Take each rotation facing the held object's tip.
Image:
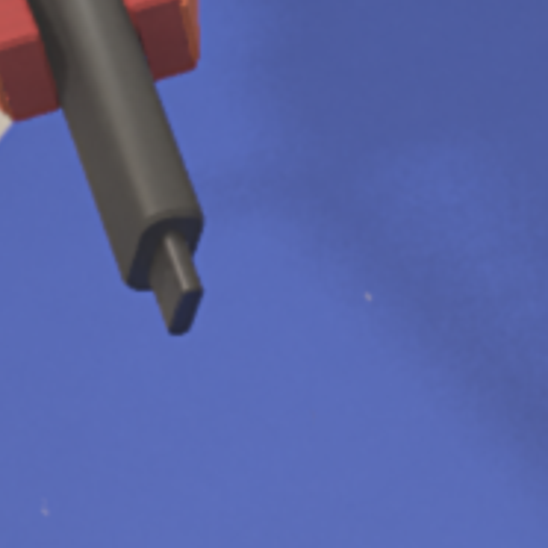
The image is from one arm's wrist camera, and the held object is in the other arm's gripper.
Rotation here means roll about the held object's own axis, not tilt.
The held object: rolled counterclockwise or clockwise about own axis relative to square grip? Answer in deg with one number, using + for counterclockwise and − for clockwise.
-19
